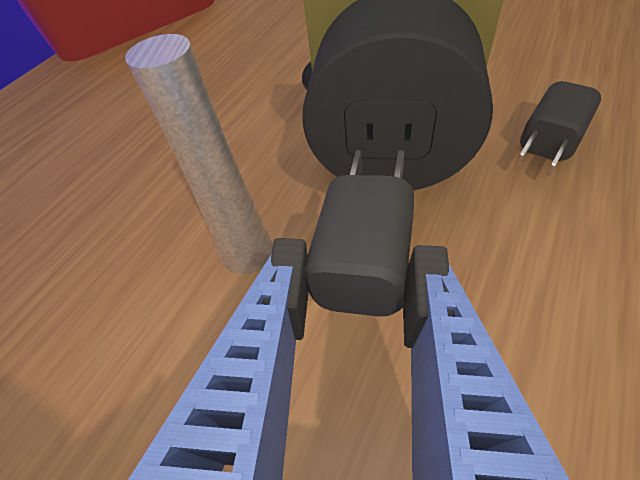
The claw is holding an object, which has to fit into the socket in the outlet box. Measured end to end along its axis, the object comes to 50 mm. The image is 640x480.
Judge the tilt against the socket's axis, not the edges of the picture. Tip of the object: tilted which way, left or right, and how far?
4° to the right
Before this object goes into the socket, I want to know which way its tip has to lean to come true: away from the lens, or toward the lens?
Toward the lens
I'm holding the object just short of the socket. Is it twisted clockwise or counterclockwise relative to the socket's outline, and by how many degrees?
Counterclockwise, 4 degrees.
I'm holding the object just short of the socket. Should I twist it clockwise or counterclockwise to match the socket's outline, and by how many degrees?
Clockwise, 4 degrees.
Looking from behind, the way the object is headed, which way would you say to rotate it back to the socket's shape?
Clockwise.
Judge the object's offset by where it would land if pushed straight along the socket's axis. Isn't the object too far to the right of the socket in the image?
No
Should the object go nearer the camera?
No
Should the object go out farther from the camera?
Yes
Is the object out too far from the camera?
No
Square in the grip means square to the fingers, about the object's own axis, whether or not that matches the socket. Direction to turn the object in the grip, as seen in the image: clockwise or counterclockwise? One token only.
clockwise
